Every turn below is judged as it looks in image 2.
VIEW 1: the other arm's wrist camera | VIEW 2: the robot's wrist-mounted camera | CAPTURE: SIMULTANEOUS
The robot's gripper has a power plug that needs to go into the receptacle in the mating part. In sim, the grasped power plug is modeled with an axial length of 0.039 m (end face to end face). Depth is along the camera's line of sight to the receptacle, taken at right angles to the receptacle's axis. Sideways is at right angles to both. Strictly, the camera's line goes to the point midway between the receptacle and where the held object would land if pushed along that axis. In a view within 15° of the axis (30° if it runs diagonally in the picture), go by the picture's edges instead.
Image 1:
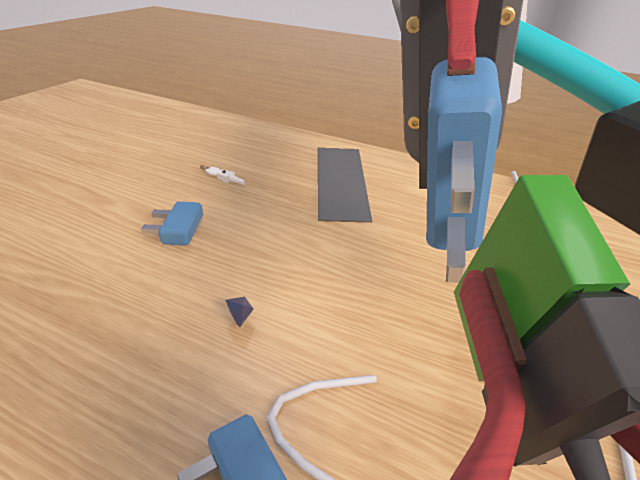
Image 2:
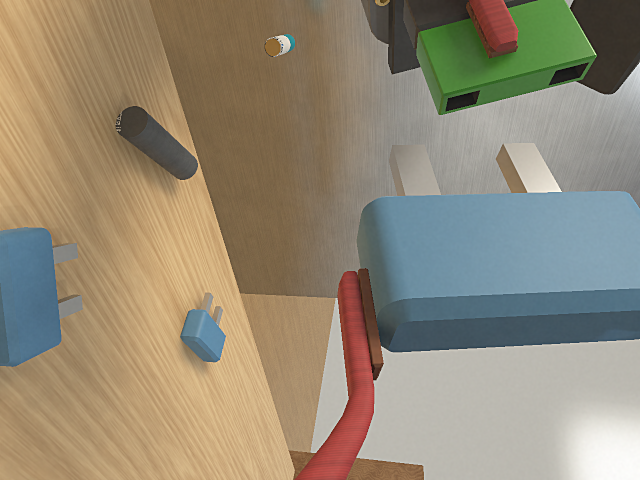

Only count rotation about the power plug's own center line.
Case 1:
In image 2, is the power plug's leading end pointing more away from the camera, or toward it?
Away

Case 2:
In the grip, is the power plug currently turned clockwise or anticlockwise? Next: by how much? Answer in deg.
0°
